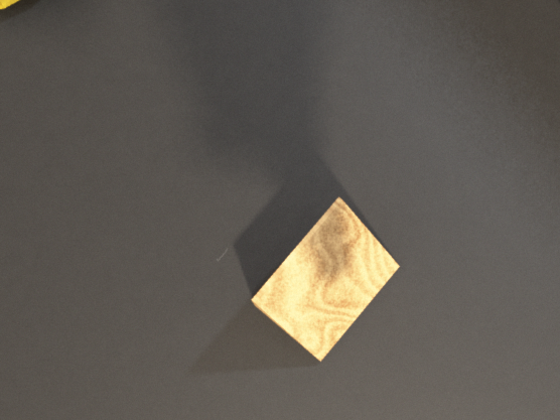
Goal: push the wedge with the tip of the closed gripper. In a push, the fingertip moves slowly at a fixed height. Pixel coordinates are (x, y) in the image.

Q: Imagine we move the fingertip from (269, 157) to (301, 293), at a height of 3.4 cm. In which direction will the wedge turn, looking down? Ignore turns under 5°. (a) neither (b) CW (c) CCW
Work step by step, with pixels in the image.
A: In the image, it goes mostly down.
The center of mass is at (318, 275). Projected to the push's height, it's at (320, 271).
The push's line passes left of the center of mass.
Pushing down, left of the center of mass, turns it counterclockwise.
Answer: c
